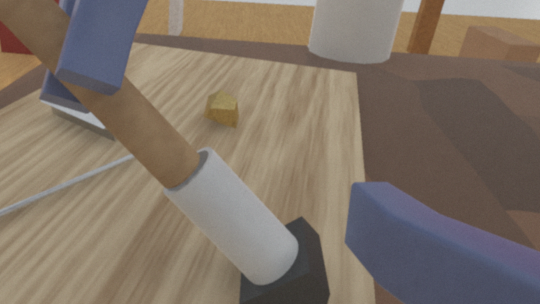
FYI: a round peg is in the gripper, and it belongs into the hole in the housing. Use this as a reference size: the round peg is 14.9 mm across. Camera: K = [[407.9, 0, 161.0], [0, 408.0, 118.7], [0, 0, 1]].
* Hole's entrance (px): [187, 170]
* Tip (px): [183, 172]
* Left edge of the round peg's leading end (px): [169, 187]
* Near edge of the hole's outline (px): [193, 176]
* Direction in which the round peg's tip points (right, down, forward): [0.68, 0.72, 0.17]
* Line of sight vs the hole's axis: 72 deg
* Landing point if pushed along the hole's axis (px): [186, 175]
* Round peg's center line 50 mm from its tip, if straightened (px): [68, 53]
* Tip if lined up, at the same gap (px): [185, 167]
